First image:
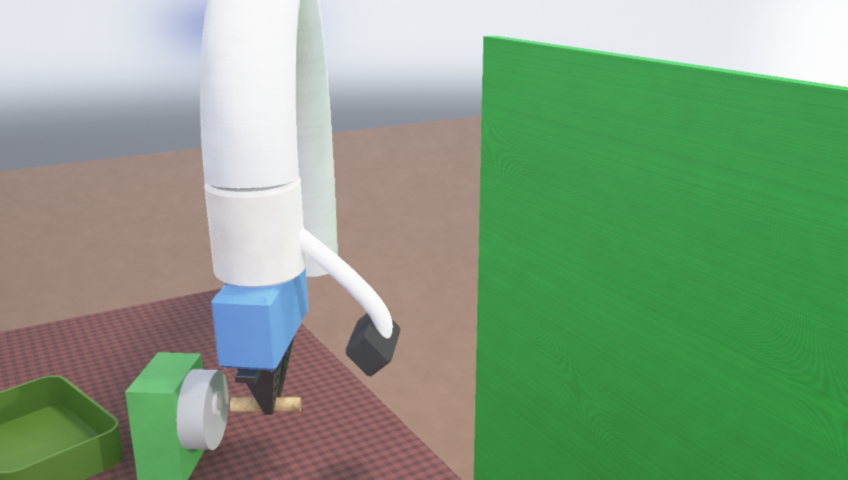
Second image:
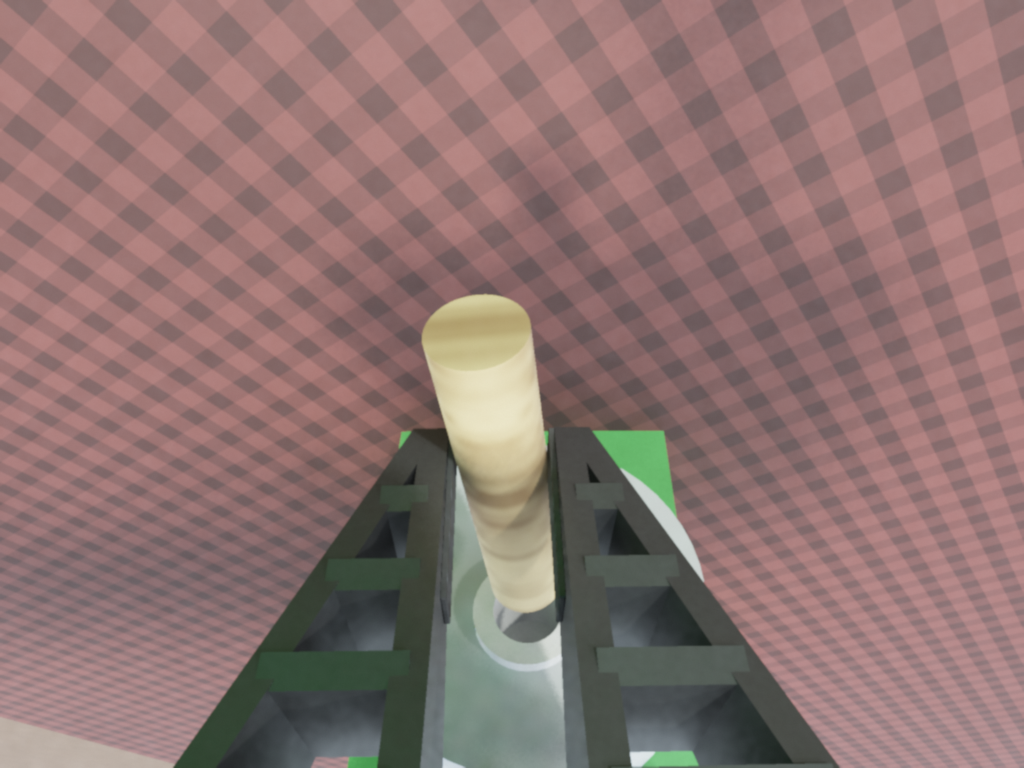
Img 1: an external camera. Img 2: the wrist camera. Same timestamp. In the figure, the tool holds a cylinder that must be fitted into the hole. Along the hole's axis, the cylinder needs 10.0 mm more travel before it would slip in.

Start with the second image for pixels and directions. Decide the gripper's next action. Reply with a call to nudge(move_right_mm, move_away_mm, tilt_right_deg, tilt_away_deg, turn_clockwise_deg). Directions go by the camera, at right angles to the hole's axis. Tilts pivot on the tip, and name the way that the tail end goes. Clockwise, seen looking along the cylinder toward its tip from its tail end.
nudge(0.0, -0.7, 4, 0, 0)
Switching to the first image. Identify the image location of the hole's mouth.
[219, 403]
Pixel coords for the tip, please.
[231, 404]
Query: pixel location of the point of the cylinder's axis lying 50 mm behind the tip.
[293, 404]
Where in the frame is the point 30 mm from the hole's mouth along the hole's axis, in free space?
[255, 404]
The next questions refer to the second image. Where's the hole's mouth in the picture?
[527, 609]
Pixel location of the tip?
[526, 578]
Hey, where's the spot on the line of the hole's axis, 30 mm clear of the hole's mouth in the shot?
[523, 517]
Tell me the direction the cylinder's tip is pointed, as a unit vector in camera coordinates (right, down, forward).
[0.11, 0.67, 0.74]
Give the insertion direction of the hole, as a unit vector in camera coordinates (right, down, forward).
[0.04, 0.67, 0.74]
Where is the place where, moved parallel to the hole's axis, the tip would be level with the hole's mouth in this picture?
[527, 605]
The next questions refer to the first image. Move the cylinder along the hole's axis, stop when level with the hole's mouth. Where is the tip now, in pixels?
[219, 404]
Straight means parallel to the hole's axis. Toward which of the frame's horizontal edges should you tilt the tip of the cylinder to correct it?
Toward the top edge
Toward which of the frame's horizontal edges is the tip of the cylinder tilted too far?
Toward the bottom edge
